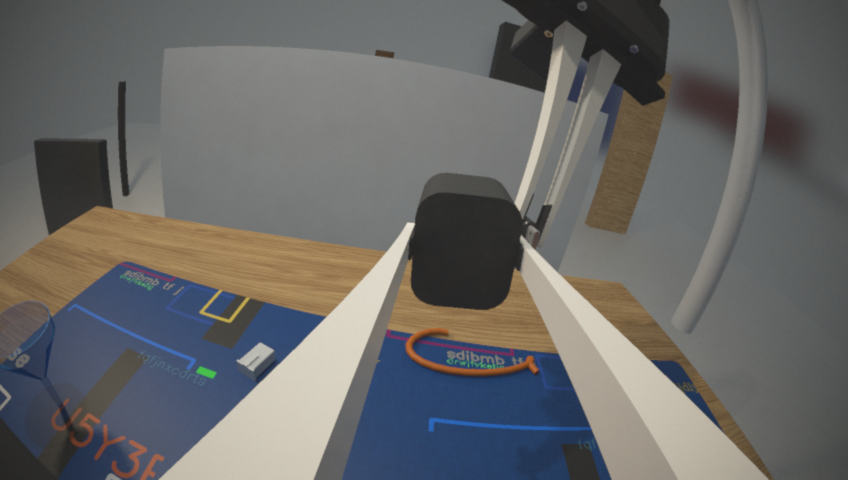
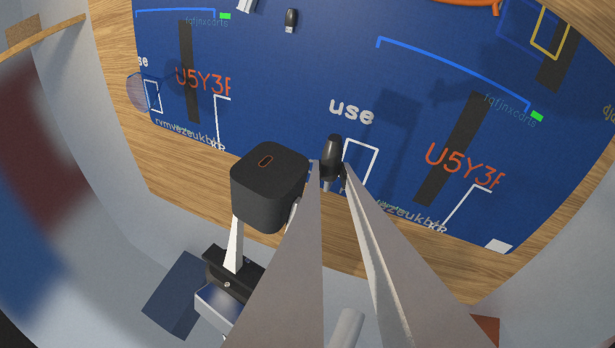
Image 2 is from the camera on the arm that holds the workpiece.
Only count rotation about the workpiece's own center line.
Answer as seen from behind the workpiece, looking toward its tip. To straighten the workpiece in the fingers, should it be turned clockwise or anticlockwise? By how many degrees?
anticlockwise, 18°

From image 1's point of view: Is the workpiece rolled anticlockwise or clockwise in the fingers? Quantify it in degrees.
anticlockwise, 18°

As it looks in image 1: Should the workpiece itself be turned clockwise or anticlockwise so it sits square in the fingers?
clockwise

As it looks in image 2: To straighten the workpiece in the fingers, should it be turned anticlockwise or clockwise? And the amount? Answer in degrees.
anticlockwise, 18°
